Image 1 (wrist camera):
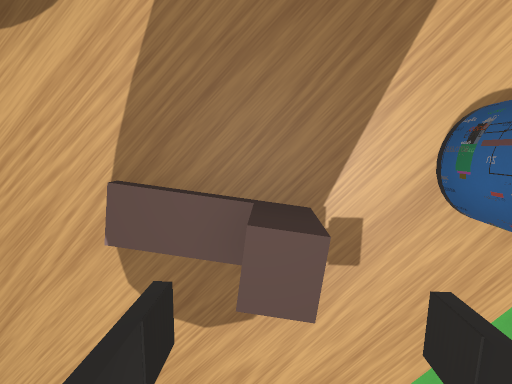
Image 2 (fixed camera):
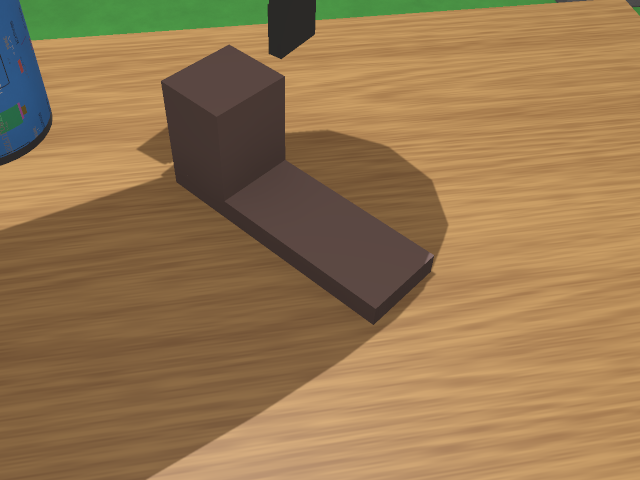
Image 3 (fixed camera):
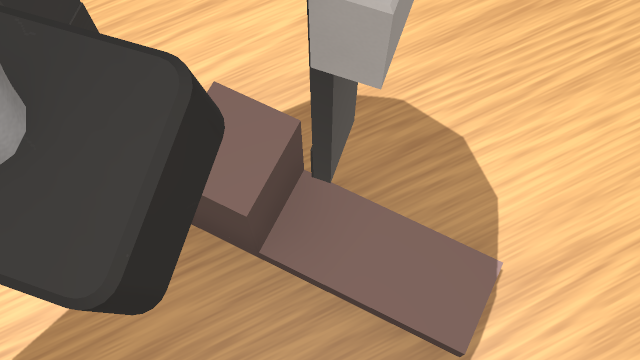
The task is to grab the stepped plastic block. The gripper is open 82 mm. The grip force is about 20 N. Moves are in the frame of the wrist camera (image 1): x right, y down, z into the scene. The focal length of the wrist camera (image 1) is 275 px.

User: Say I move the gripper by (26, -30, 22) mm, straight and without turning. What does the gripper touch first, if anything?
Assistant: Nothing

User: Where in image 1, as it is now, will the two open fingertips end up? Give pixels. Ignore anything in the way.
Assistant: (253, 216) and (457, 221)
